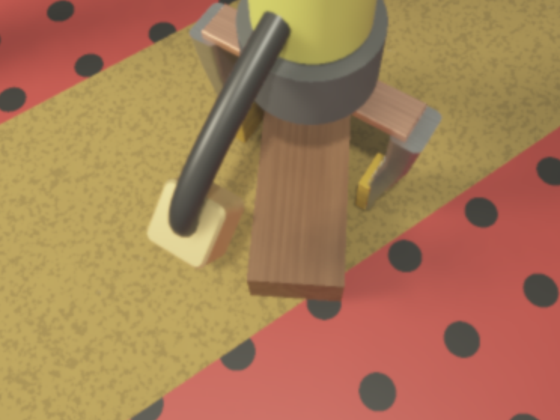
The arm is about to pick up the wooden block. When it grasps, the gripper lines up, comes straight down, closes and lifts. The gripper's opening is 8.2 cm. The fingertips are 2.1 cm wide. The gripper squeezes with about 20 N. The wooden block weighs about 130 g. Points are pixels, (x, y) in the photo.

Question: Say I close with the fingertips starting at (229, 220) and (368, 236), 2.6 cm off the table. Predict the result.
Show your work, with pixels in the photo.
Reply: Way in: clear.
The fingers overlap it by 0.5 cm from their tips.
Width at the pads: 5.5 cm
Once gripped, the pads press on it head-on.
Weight: about 130 g
Center of mass: (302, 194), 2.7 cm horizontally from the middle of where it's gripped
The pads can hold that.
Answer: It's held firmly, and lifts cleanly.
